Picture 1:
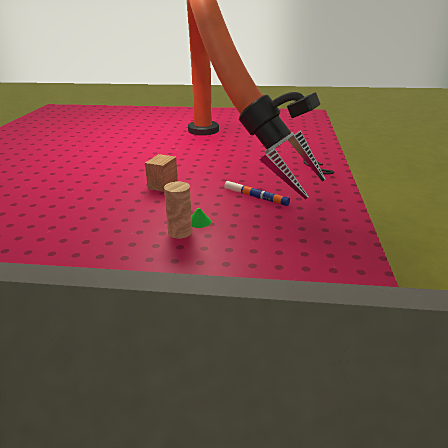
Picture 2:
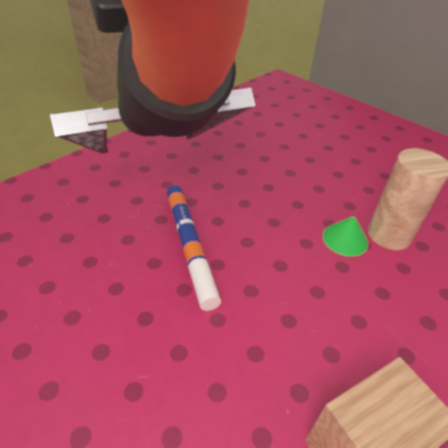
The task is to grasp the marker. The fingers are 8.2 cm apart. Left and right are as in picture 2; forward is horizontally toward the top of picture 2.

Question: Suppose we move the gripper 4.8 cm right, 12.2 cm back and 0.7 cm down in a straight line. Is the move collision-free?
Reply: Yes.
